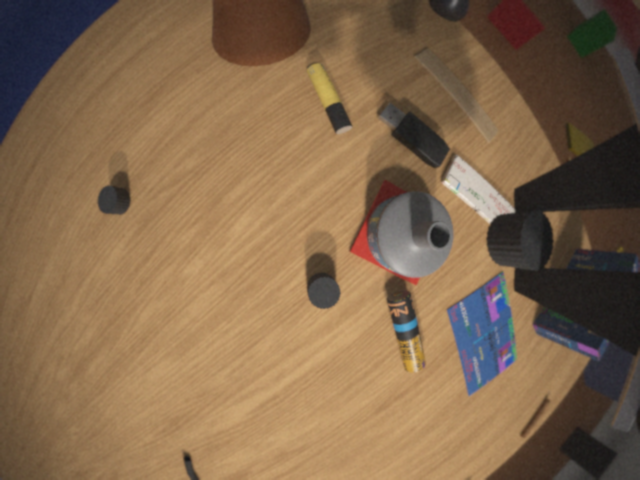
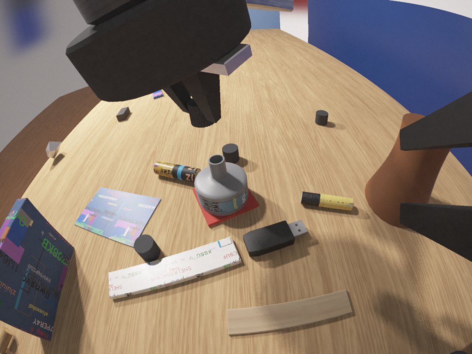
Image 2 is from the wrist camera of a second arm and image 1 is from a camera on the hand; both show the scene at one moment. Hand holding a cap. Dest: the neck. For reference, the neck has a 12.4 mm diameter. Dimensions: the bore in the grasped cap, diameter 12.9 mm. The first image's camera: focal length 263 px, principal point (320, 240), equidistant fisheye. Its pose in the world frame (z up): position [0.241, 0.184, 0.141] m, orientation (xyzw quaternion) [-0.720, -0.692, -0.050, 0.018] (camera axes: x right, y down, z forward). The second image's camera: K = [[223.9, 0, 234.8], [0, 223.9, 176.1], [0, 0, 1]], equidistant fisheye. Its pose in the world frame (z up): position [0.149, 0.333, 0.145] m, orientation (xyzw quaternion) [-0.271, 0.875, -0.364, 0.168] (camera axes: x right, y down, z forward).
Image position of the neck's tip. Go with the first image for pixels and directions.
(440, 235)

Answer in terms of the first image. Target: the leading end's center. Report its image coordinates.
(504, 240)

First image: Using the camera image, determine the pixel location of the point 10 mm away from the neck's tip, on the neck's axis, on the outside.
(453, 236)

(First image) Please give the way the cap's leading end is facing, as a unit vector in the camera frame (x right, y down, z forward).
[-0.09, 0.00, 1.00]

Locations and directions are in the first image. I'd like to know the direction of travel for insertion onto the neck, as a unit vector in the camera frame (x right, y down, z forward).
[-0.10, -0.04, 0.99]

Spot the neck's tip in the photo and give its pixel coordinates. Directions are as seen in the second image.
(216, 159)

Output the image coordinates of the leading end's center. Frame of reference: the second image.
(203, 121)

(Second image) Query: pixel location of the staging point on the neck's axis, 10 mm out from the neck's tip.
(214, 148)

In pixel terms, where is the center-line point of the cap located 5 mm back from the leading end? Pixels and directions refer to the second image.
(202, 114)

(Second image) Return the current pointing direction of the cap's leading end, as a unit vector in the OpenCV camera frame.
[0.06, 0.72, 0.70]

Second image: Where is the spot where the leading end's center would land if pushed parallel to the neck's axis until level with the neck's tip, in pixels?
(212, 162)

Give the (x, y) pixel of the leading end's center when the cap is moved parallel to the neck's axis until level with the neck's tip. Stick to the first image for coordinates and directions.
(448, 236)

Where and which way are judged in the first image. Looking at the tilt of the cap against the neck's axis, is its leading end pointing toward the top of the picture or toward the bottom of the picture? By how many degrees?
down, 2.4 degrees

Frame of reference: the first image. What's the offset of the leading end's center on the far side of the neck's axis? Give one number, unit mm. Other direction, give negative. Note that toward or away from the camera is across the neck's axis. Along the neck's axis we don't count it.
4.3

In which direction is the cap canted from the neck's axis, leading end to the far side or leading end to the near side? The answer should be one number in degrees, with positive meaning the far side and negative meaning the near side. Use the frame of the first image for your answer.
0.6
